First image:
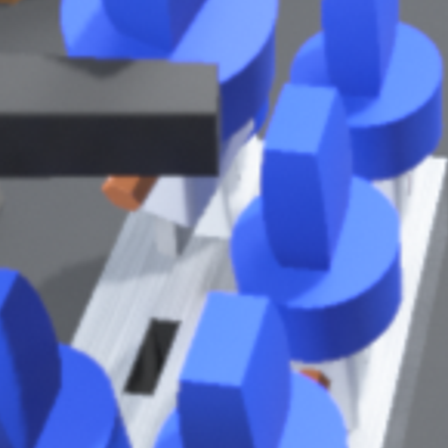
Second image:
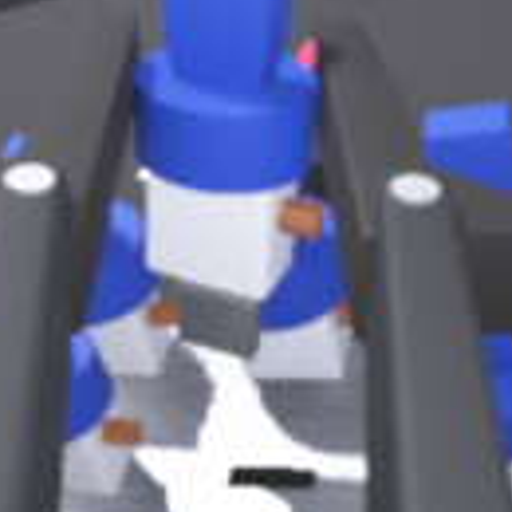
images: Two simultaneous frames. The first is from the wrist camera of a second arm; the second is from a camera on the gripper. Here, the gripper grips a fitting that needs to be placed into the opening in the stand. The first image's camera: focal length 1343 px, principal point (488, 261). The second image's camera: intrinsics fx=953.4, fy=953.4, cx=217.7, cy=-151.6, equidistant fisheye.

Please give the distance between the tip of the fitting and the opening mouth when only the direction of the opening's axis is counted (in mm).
26.5 mm

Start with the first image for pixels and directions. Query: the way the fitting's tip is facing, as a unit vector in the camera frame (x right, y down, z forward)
[-0.15, 0.48, 0.86]

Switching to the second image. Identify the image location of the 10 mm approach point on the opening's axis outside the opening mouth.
(259, 446)

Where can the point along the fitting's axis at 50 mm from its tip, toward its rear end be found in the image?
(225, 73)

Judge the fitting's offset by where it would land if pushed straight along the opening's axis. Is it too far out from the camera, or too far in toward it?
Too far out from the camera, 10.3 mm.

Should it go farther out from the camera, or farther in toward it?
Farther in toward the camera, 10.3 mm.

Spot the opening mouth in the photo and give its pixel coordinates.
(271, 477)

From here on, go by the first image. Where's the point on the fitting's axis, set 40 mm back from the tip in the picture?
(174, 54)

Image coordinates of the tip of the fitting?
(188, 222)

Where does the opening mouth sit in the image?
(152, 356)

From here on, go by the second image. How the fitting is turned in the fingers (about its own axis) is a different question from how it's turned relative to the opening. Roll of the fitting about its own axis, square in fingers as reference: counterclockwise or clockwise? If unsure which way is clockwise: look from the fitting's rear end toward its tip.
clockwise

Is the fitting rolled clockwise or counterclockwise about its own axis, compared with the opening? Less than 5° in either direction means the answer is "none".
clockwise

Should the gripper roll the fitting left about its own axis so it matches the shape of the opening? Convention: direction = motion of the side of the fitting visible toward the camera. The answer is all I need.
no

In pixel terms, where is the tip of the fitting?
(218, 346)

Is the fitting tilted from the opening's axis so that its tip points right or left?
left

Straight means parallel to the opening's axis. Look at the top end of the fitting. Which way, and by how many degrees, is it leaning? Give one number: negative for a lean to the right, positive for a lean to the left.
-15°

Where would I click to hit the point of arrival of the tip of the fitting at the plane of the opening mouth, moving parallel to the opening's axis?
(250, 437)

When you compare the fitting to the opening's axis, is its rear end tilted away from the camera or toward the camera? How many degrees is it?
away, 4°

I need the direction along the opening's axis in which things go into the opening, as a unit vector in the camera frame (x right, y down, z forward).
[0.22, 0.93, 0.30]

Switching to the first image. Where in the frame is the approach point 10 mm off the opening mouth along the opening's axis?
(140, 315)

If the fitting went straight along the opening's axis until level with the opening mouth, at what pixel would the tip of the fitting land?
(214, 336)
